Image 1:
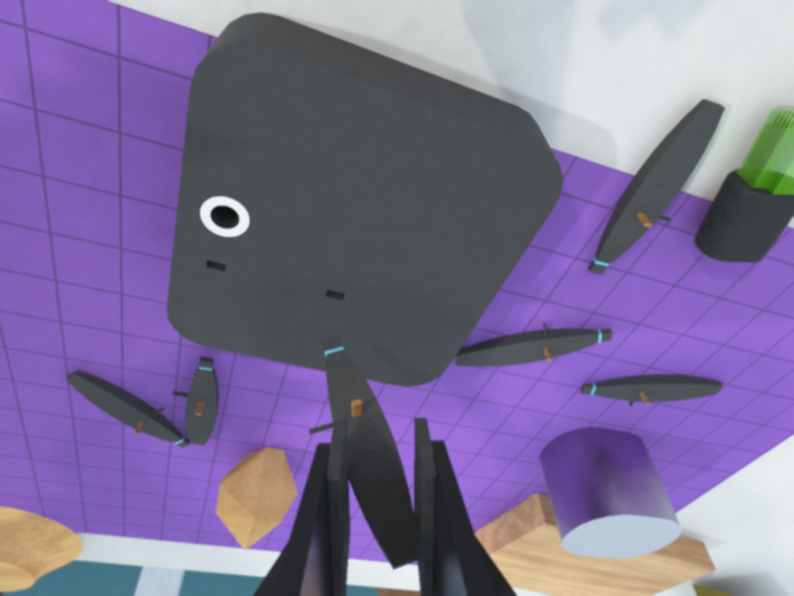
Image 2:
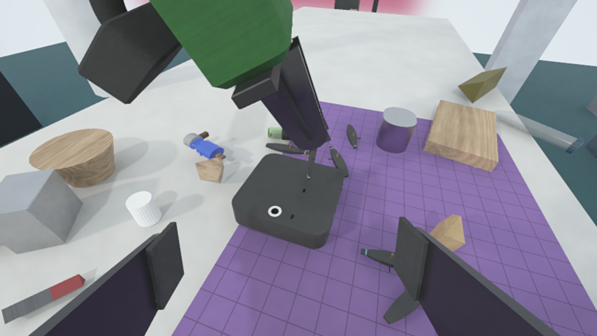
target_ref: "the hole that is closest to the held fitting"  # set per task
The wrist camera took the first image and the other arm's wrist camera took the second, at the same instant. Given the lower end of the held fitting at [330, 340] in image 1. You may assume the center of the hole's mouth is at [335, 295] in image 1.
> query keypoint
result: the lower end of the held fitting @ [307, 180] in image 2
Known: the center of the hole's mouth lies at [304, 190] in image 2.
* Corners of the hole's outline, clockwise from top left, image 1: [327, 289], [345, 294], [342, 300], [325, 296]
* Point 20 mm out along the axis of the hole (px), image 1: [329, 363]
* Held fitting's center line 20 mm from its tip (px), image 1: [358, 421]
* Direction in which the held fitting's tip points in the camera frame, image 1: [-0.34, -0.72, 0.61]
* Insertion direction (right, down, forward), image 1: [-0.04, -0.68, 0.74]
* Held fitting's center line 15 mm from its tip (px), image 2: [311, 161]
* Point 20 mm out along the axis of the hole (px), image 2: [305, 171]
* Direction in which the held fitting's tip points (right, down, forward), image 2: [-0.13, 0.92, 0.38]
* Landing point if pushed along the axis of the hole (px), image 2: [307, 191]
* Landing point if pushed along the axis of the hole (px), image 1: [333, 302]
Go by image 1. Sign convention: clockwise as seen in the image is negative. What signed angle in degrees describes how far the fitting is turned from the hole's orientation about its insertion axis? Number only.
19.7
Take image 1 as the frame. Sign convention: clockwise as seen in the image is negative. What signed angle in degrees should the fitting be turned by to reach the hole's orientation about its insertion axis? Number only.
-19.7
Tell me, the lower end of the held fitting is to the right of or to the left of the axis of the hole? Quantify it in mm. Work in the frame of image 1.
Left, 0.2 mm
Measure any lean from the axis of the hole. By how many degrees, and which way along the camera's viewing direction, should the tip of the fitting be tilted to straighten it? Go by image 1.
4.3° away from the camera
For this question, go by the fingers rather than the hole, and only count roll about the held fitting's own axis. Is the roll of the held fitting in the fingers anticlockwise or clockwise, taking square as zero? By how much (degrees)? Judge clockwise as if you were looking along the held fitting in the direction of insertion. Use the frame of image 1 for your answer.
Clockwise, 1.0°
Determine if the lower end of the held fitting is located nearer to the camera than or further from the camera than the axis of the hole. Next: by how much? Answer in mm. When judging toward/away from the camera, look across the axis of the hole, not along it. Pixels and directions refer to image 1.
Further, 2.3 mm
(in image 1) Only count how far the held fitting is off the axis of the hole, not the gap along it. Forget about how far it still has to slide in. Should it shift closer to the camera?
Yes
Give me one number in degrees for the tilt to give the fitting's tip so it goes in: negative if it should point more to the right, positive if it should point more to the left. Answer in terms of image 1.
-18.6°
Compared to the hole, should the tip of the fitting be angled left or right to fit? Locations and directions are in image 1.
Right.
